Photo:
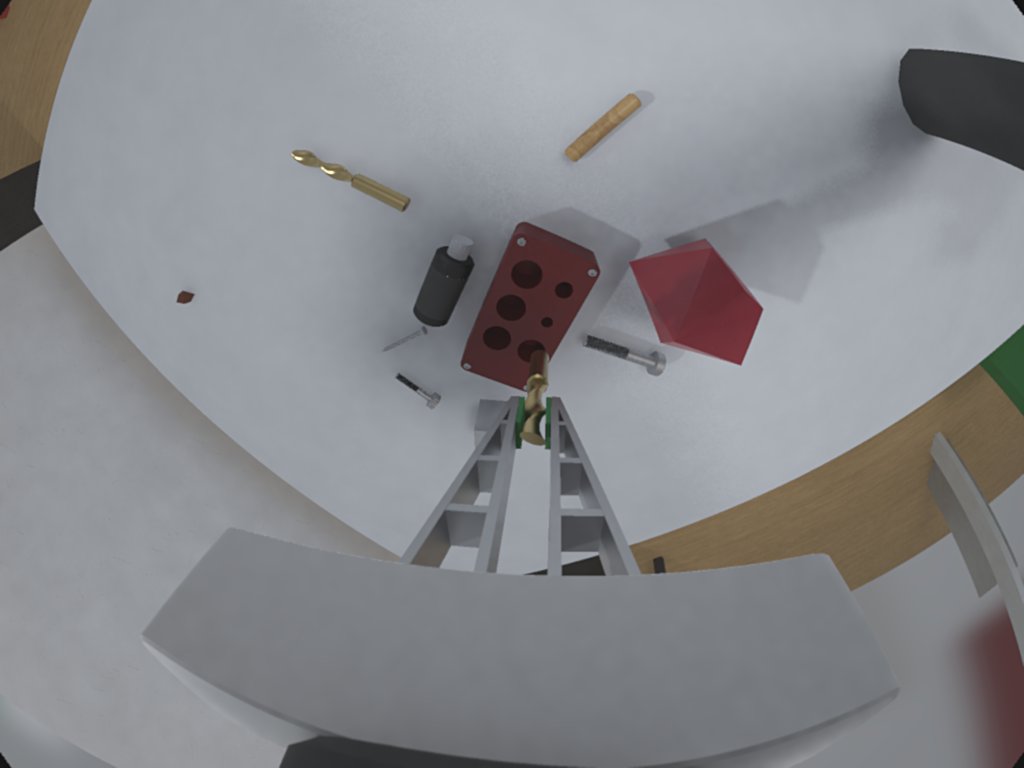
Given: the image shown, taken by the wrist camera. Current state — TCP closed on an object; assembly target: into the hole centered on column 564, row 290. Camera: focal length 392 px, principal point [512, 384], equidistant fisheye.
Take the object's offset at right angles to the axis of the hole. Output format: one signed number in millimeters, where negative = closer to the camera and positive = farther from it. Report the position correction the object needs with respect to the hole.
-26.2

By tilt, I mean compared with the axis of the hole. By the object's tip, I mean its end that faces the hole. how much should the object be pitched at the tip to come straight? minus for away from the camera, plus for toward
+16°

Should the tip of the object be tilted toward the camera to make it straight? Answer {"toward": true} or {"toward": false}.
{"toward": true}
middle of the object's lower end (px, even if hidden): [539, 357]
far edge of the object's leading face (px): [540, 364]
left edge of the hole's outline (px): [555, 290]
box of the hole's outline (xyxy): [555, 282, 573, 298]
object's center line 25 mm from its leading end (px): [538, 372]
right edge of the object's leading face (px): [546, 357]
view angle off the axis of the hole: 25°
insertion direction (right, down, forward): [0.07, -0.63, 0.78]
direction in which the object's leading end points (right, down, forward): [0.09, -0.38, 0.92]
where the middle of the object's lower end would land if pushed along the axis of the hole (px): [540, 326]
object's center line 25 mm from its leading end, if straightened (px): [539, 384]
